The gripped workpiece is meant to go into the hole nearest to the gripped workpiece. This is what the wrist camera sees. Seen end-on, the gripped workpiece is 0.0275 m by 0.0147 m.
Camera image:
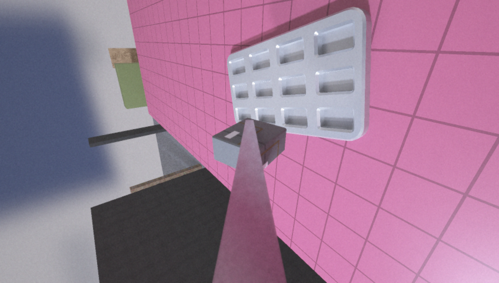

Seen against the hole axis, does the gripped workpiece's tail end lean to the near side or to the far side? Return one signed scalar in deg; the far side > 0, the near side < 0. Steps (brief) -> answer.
If it were straight, the gripped workpiece would be seen about 51° from end-on
It's seen about 39° from end-on
Its tail end leans 51 - 39 = 12° to the near side, so its leading end points to the far side
Answer: -12
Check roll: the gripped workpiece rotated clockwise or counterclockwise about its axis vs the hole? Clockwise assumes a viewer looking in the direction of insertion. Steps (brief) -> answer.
Across its leading end, its midline runs from [265, 143] to [265, 123]
Matched to the hole, that would run from [267, 143] to [263, 122]
So it's rolled about 15° clockwise
Answer: clockwise
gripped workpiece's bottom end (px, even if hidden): [265, 133]
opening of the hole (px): [334, 119]
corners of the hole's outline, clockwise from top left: [318, 109], [351, 110], [351, 130], [319, 127]
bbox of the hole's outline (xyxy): [318, 109, 351, 130]
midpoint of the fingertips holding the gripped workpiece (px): [249, 140]
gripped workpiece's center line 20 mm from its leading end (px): [246, 146]
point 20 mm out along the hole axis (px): [319, 124]
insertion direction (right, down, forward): [0.79, -0.25, 0.56]
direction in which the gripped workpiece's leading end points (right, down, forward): [0.58, -0.39, 0.72]
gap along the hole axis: 72.5 mm
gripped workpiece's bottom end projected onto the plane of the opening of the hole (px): [332, 113]
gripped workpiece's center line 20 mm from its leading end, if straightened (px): [238, 141]
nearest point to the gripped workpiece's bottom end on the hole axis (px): [267, 141]
